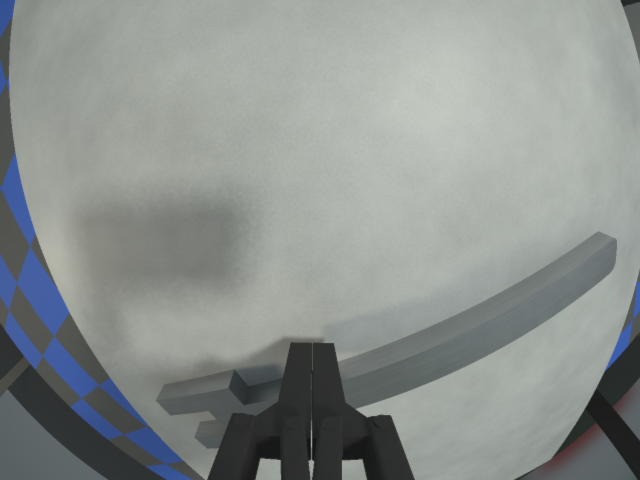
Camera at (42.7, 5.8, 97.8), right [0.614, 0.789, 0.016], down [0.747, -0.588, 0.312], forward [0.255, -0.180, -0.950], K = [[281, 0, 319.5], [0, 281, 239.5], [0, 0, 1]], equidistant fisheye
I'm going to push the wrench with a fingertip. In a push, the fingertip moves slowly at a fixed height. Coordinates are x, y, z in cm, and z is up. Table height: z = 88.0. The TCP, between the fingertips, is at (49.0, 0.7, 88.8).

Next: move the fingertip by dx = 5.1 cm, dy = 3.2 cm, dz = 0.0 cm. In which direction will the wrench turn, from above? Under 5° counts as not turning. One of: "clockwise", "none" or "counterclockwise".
none

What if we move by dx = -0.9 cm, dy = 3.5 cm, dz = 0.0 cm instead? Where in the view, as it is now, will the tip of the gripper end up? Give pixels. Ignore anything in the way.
(371, 298)

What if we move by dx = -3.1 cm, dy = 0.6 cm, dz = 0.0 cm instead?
(272, 298)

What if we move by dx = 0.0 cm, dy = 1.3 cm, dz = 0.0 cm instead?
(336, 342)

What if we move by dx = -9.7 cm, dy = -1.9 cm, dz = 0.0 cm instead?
(118, 208)
